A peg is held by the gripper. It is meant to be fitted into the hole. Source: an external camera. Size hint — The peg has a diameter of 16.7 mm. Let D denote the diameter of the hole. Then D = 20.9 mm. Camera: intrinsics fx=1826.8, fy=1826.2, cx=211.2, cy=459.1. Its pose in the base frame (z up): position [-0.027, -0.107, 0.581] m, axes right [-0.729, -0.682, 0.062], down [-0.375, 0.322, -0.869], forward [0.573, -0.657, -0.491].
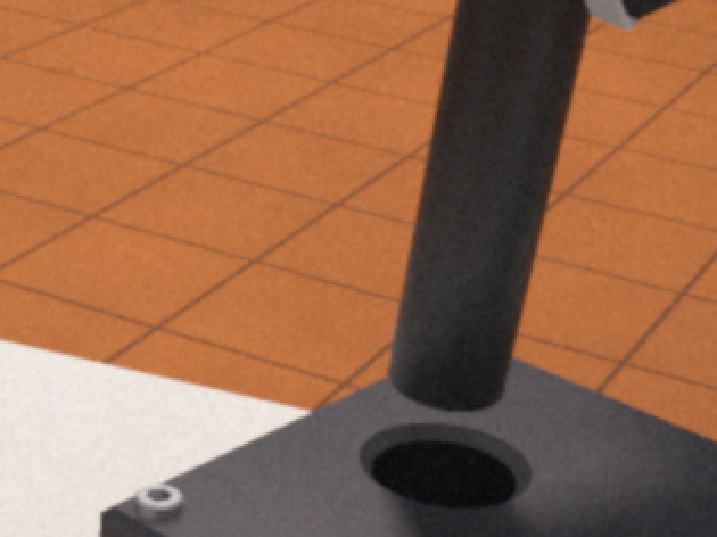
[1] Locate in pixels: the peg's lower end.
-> (445, 379)
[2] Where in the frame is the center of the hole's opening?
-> (445, 463)
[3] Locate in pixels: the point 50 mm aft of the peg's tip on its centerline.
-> (516, 41)
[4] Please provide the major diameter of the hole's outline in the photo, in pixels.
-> 147 px
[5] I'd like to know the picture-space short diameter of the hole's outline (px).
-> 70 px
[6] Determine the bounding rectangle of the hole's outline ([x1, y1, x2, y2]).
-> [372, 428, 518, 501]
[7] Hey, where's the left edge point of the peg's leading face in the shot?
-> (387, 369)
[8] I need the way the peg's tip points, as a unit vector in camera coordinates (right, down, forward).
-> [-0.11, 0.82, 0.56]
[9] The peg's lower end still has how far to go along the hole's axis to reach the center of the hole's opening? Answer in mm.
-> 12.3 mm
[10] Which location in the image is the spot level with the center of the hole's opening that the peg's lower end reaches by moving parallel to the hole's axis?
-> (434, 456)
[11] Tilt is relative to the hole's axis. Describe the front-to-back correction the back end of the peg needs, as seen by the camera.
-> Leaning away from the camera
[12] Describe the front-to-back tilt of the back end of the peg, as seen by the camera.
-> Leaning toward the camera
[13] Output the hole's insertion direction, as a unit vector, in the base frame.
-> [0.00, 0.00, -1.00]
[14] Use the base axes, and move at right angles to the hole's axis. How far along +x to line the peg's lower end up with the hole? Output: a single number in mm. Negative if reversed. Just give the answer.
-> -2.4
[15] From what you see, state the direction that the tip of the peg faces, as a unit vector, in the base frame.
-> [0.09, -0.03, -1.00]
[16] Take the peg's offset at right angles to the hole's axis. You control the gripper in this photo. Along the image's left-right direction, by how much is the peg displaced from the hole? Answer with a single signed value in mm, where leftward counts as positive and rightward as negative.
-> +1.6 mm
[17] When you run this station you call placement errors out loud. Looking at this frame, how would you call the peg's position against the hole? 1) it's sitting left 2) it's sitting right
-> 1
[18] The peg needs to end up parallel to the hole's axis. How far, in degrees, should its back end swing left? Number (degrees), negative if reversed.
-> 3
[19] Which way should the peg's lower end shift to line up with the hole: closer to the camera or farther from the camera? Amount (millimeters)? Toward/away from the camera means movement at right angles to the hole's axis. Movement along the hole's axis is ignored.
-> closer, 1.8 mm
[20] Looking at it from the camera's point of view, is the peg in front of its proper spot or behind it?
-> behind
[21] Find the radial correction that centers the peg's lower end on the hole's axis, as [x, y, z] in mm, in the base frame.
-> [-2.4, 0.6, 0.0]
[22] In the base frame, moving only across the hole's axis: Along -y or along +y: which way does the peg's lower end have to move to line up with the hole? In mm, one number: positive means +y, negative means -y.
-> 0.6
